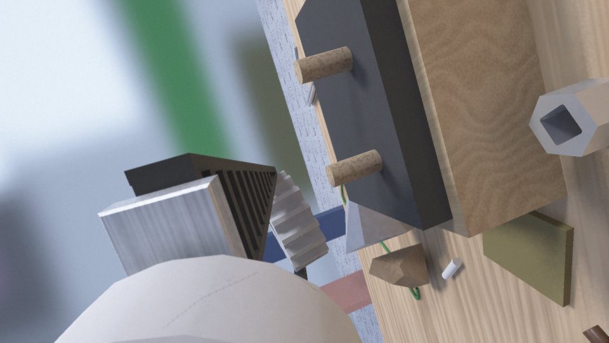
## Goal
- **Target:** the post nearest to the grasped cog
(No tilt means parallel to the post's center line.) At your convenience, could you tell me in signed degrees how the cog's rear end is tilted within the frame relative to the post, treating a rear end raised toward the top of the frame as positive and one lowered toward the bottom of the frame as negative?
-9°

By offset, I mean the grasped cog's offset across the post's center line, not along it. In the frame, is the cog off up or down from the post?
down

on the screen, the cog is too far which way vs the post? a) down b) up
a
